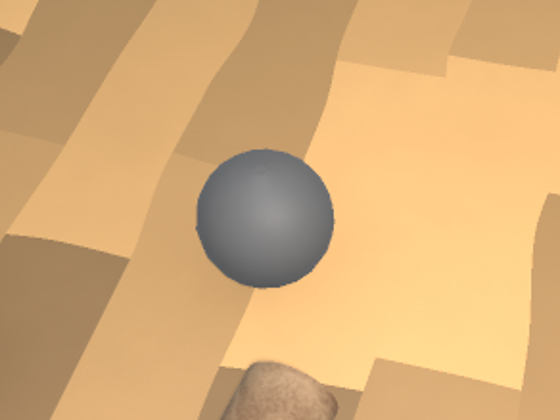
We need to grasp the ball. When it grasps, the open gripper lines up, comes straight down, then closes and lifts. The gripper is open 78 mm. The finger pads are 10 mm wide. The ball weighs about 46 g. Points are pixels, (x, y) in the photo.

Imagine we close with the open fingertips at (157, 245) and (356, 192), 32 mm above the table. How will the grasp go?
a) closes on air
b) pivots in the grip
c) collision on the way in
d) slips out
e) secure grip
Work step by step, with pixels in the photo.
Way in: clear.
The fingers overlap it by 21 mm from their tips.
Width at the pads: 50 mm
Once gripped, the pads press on it about 10° from head-on.
Weight: about 46 g
Center of mass: (265, 219), 3 mm horizontally from the middle of where it's gripped
The pads can hold that.
Answer: e
